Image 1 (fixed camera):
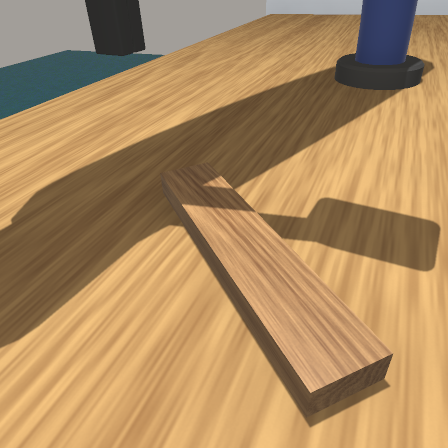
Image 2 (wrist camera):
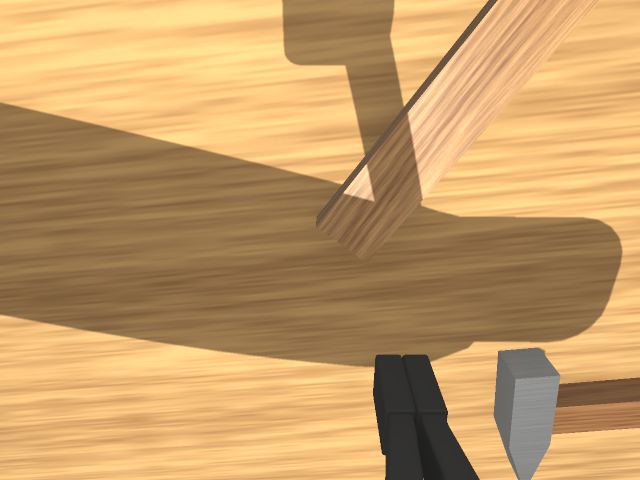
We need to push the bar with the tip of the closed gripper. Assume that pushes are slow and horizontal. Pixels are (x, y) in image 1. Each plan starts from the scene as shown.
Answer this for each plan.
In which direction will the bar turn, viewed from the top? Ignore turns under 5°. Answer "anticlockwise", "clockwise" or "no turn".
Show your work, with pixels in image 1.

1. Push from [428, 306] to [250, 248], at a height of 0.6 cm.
Center of mass: [240, 246]
Looking along the push, its line passes 0.1 cm right of the center of mass.
The fingertip meets that side 54° from head-on, so it slides along it, and the force ends up left of the center of mass.
That turns it clockwise.
Answer: clockwise

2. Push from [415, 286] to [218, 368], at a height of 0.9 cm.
Center of mass: [240, 246]
Looking along the push, its line passes 5.4 cm left of the center of mass.
Pushing on the left turns it clockwise.
Answer: clockwise

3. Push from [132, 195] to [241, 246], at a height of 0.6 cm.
Center of mass: [240, 246]
Looking along the push, its line passes 0.1 cm left of the center of mass.
The fingertip meets that side 64° from head-on, so it slides along it, and the force ends up left of the center of mass.
That turns it clockwise.
Answer: clockwise

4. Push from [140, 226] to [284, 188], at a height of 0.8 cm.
Center of mass: [240, 246]
Looking along the push, its line passes 3.5 cm left of the center of mass.
Pushing on the left turns it clockwise.
Answer: clockwise

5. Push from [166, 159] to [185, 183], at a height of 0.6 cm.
Center of mass: [240, 246]
Looking along the push, its line passes 0.2 cm right of the center of mass.
That leaves almost no lever to turn it.
Answer: no turn

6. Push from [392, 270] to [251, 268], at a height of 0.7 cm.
Center of mass: [240, 246]
Looking along the push, its line passes 1.5 cm left of the center of mass.
Pushing on the left turns it clockwise.
Answer: clockwise
